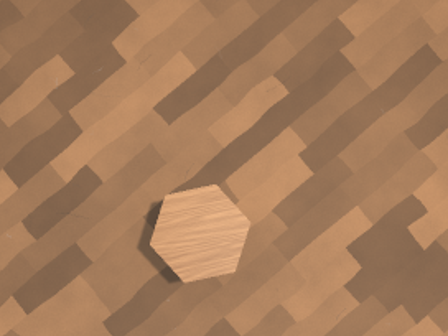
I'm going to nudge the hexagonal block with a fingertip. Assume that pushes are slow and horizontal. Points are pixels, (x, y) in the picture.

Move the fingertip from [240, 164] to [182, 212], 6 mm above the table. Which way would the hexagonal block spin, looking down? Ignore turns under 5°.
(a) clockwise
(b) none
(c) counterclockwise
c
